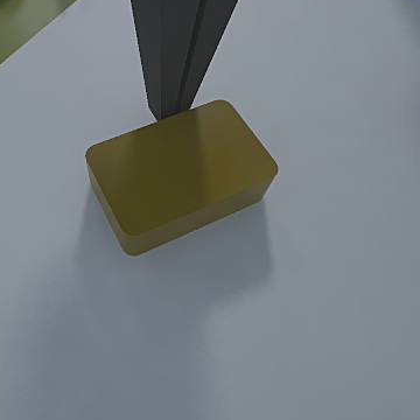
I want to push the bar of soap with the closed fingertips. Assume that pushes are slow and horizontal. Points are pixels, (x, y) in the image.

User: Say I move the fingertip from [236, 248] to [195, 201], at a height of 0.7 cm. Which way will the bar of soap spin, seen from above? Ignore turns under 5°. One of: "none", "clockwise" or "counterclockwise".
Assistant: none
